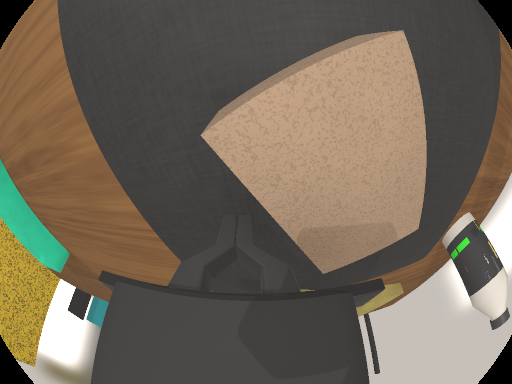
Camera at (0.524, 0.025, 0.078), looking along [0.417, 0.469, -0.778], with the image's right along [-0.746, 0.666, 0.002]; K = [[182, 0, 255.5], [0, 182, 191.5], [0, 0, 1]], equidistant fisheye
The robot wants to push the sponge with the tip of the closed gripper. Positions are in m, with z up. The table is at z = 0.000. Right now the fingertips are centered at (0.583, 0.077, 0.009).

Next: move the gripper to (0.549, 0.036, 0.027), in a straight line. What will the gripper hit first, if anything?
The sponge
